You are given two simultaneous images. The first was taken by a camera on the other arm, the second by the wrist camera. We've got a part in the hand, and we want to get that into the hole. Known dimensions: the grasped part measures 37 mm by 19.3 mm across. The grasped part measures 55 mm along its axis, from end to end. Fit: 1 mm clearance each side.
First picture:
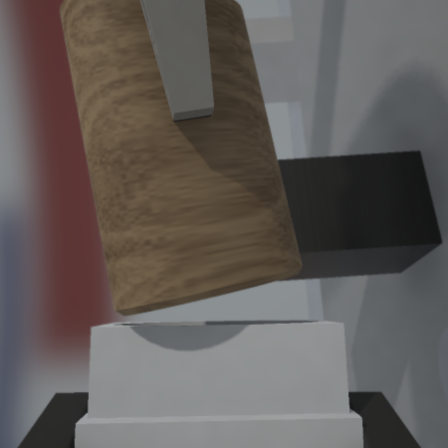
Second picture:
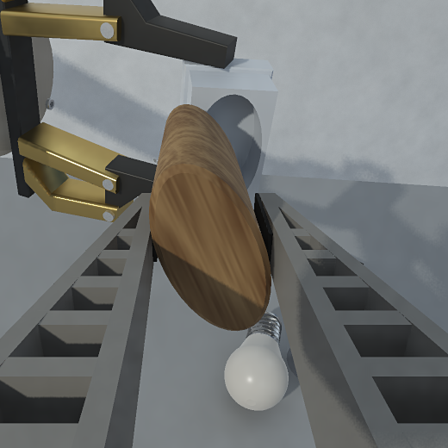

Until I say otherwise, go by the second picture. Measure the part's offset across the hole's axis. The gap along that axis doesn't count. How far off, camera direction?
2 mm too close to the camera.
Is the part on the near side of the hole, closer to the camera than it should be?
Yes
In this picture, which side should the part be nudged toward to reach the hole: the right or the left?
It should be nudged toward the right.
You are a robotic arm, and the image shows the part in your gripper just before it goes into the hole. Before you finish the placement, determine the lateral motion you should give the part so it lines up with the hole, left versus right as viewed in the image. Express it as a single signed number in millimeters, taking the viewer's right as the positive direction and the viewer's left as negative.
+7 mm
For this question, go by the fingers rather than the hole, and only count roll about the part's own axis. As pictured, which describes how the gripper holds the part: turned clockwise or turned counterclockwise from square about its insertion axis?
It's held turned counterclockwise from square.
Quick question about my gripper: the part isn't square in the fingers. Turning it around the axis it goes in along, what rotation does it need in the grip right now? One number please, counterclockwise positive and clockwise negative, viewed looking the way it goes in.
-22°
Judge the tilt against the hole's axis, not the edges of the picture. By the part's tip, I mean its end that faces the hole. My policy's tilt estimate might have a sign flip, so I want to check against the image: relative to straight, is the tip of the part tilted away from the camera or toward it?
The tip is tilted away from the camera.
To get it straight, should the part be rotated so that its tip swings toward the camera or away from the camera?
Toward the camera
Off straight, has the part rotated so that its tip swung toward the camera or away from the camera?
Away from the camera
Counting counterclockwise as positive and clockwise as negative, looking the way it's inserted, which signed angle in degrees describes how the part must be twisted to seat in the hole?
-27°
